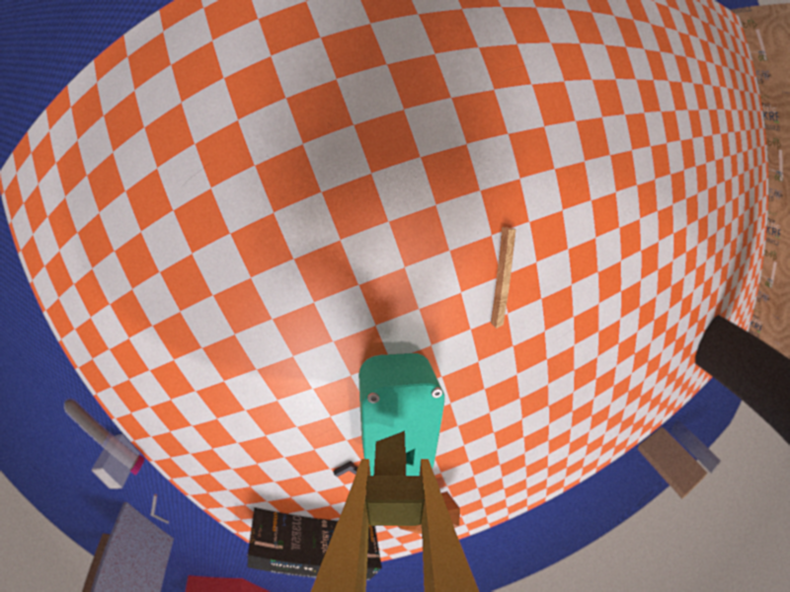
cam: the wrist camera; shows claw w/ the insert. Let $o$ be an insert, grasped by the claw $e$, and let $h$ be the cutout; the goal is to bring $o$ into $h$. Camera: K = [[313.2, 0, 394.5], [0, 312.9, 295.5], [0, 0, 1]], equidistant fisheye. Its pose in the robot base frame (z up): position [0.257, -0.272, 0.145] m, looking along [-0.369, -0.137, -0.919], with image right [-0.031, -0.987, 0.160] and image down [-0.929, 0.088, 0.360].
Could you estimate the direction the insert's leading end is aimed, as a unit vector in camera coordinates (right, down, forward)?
[0.00, -0.36, 0.93]
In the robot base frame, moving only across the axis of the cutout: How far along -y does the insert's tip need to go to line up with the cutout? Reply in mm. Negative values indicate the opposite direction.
8
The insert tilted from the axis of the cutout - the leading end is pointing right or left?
right
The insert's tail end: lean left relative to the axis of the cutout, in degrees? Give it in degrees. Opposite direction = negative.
9
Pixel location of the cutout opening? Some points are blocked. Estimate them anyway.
(406, 458)
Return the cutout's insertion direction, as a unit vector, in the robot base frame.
[0.00, 0.00, -1.00]
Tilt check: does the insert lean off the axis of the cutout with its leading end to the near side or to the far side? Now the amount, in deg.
far side, 2 degrees
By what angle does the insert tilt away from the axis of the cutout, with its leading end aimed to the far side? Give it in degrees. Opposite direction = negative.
2
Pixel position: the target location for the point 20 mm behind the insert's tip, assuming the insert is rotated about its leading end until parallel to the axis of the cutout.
(402, 472)
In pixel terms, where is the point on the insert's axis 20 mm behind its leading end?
(394, 472)
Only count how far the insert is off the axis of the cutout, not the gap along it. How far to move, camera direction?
33 mm away from the camera.
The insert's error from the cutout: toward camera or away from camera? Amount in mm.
Toward camera, 33 mm.
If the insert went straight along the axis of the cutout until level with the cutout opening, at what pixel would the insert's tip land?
(390, 422)
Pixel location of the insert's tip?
(394, 440)
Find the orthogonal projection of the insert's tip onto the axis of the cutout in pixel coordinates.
(410, 475)
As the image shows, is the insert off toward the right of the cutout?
No
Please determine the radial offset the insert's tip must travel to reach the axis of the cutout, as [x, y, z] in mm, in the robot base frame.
[-32.2, -7.7, 0.0]
